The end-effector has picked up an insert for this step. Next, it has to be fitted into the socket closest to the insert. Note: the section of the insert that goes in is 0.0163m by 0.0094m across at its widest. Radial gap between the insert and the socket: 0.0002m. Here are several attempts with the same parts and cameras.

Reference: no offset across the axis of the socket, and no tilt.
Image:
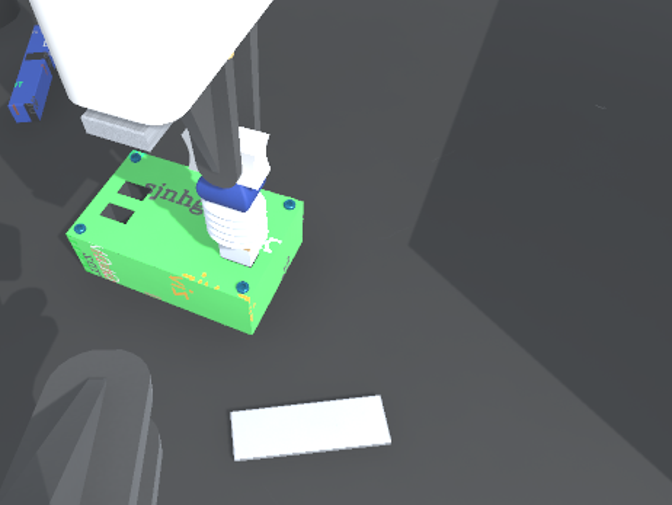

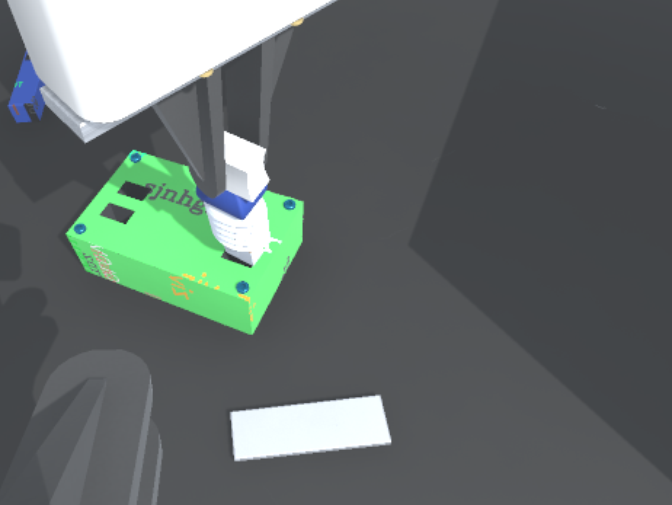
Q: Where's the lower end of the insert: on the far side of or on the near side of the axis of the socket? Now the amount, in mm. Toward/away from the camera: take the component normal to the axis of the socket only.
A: 0.9 mm to the far side
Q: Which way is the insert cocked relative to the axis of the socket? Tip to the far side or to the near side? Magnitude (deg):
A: 5° to the far side
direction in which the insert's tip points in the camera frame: [0.12, 0.42, 0.90]
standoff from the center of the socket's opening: 0.7 mm

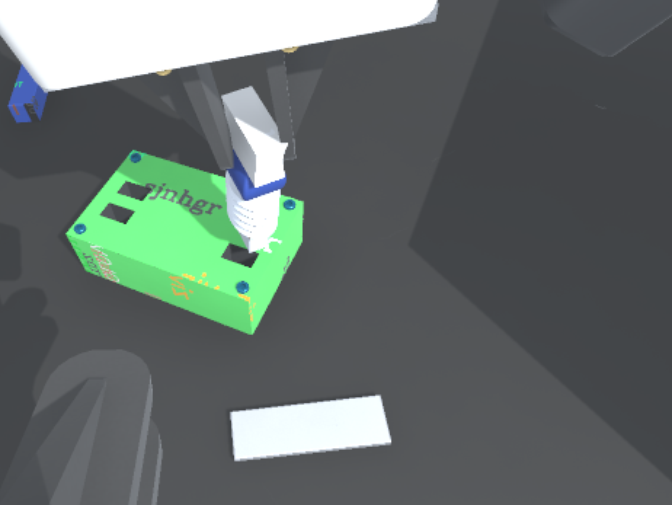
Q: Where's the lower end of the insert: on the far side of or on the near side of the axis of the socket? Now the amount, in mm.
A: 3.2 mm to the far side
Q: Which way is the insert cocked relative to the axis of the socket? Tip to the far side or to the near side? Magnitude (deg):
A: 5° to the far side
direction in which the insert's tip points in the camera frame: [0.01, 0.43, 0.90]
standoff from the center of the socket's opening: 8.9 mm

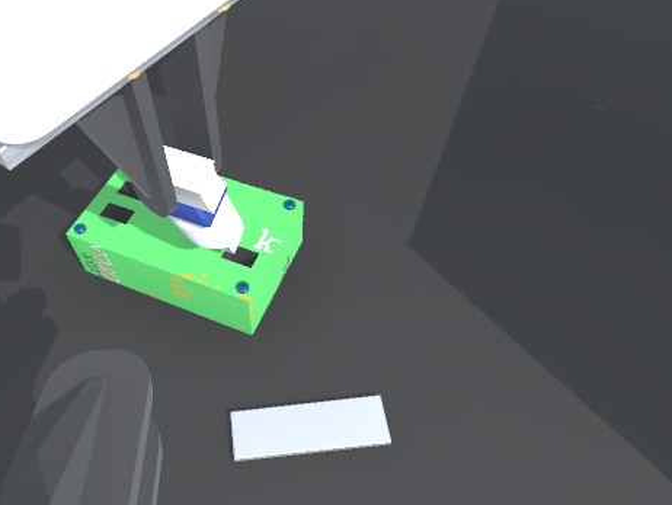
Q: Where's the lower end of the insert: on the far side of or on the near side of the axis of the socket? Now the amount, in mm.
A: 0.1 mm to the near side
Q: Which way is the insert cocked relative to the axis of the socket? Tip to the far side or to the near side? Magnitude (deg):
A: 17° to the far side
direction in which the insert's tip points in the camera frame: [0.23, 0.21, 0.95]
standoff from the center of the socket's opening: 13.5 mm
